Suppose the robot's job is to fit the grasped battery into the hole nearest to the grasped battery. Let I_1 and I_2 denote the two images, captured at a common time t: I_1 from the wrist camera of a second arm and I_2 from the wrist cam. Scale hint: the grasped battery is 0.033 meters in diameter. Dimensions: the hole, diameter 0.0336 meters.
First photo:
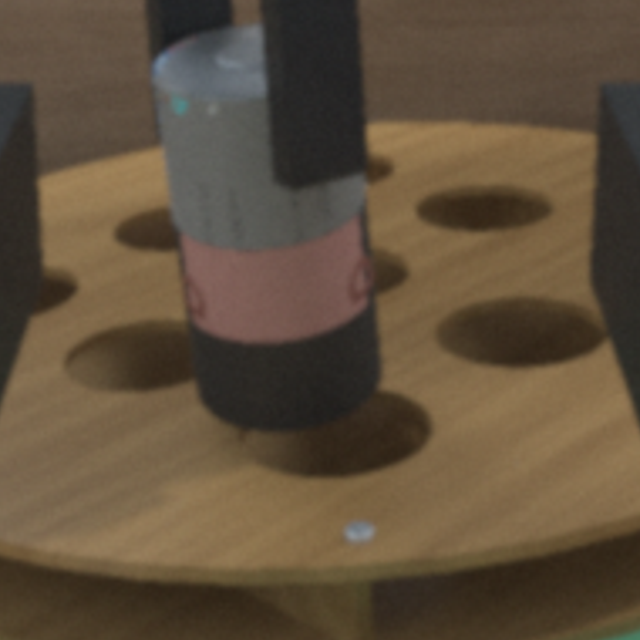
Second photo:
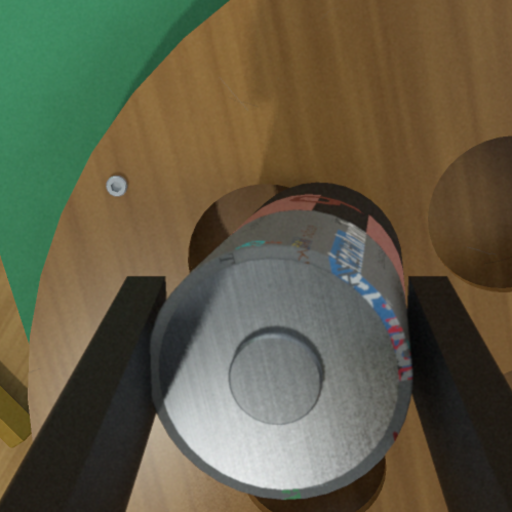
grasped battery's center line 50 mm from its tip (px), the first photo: (259,119)
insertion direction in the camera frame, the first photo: [0.07, 0.98, 0.18]
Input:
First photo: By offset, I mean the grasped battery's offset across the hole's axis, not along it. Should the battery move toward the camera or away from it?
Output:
toward
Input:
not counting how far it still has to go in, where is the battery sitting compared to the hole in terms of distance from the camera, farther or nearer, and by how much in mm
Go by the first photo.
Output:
farther, 8.6 mm
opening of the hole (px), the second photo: (266,261)
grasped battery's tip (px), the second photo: (320,262)
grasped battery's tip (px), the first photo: (289,378)
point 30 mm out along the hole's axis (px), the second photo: (257,318)
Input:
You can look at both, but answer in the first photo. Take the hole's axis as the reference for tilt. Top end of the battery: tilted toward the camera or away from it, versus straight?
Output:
Toward
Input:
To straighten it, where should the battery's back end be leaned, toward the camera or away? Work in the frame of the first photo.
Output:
It should be leaned away from the camera.
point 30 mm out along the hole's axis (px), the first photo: (324,264)
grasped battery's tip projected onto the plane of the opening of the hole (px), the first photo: (292,410)
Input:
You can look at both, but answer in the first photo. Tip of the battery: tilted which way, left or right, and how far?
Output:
2° to the right
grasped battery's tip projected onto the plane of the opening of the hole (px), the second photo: (319,253)
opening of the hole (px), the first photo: (336,429)
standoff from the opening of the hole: 6.2 mm
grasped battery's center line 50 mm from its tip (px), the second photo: (287,346)
